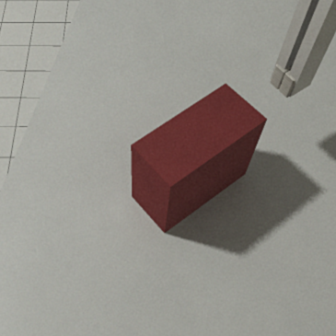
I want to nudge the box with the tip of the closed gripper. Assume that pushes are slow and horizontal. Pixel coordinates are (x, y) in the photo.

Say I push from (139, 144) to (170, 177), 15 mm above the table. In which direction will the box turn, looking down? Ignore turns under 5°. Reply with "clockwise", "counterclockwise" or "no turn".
counterclockwise
